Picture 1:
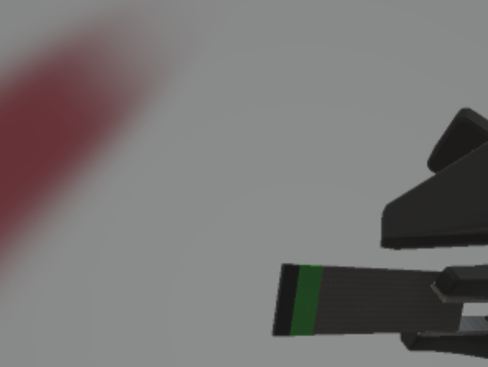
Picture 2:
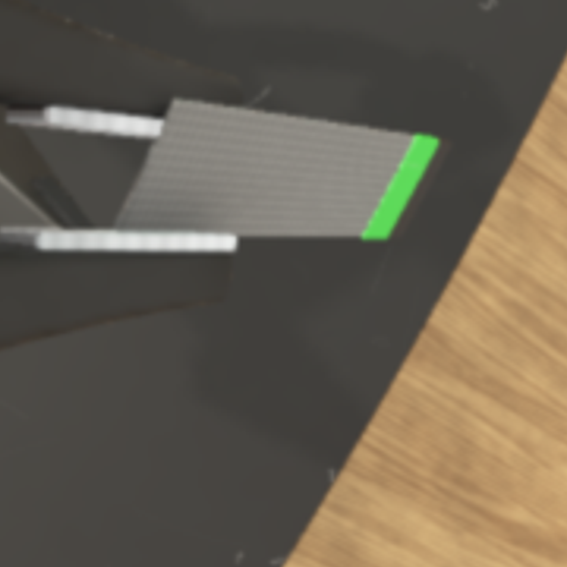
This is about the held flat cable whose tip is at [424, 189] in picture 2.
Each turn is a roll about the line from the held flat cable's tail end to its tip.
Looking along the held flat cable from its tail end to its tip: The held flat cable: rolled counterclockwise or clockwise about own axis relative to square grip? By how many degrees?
29° clockwise

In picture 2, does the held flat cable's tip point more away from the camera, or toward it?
Away

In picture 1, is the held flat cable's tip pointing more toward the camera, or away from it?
Toward
